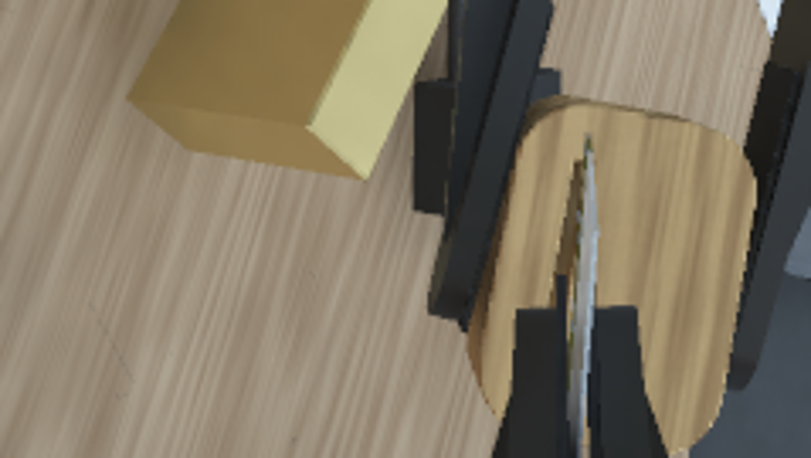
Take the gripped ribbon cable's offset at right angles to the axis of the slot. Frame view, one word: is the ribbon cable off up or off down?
up

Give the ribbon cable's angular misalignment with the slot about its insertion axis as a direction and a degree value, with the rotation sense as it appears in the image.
anticlockwise 7 deg

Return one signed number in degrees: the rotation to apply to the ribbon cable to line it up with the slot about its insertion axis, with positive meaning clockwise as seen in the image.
7

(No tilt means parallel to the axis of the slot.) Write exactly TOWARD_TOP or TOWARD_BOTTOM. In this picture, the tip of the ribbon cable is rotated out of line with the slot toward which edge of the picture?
TOWARD_TOP

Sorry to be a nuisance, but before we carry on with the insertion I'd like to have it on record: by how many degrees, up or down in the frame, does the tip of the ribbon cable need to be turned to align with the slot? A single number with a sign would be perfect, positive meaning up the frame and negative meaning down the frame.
-4°

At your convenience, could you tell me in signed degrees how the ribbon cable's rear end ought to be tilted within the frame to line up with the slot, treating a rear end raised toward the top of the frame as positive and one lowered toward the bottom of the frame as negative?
+4°

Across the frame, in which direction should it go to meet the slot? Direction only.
right

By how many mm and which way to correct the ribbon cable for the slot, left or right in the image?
0.7 mm right

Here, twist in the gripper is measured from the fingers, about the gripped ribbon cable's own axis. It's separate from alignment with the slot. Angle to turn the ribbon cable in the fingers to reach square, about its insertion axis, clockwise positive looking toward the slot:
-6°

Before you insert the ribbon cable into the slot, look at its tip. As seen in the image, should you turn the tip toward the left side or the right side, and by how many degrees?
The left side, 8 degrees
